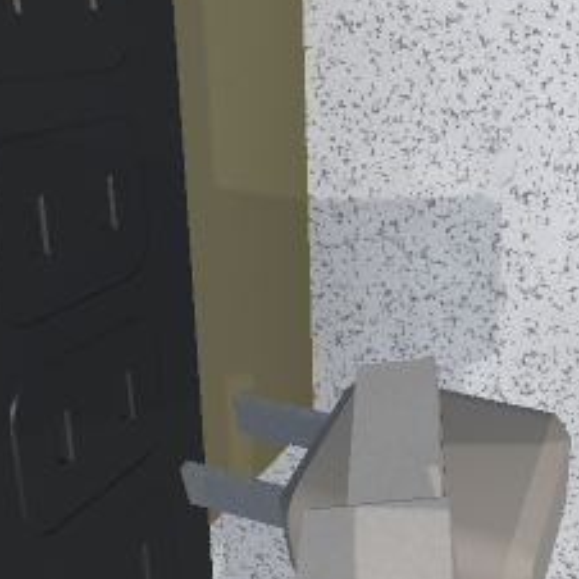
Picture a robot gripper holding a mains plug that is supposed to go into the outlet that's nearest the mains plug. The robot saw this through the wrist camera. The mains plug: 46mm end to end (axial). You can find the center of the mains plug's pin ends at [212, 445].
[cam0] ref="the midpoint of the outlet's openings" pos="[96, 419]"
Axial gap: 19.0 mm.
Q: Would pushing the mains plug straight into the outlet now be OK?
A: No. Swing the mains plug's rear end 2° up in the image, pivoting on its leading end. Turn it 17° clockwise, as seen from its rear end. Move the mains plug 1 mm away from the camera. Then guide it straight in.
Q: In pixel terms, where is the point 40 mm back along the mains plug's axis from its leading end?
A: [505, 519]
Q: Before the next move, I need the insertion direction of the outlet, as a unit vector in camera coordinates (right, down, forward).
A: [-0.95, -0.11, 0.28]
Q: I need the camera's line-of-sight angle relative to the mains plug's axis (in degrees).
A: 62°
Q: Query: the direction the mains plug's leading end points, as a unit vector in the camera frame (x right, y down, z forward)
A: [-0.95, -0.16, 0.27]
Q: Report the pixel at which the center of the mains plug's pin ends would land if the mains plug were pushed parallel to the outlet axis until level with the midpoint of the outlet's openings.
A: [92, 420]
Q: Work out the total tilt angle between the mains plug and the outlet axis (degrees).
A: 3°
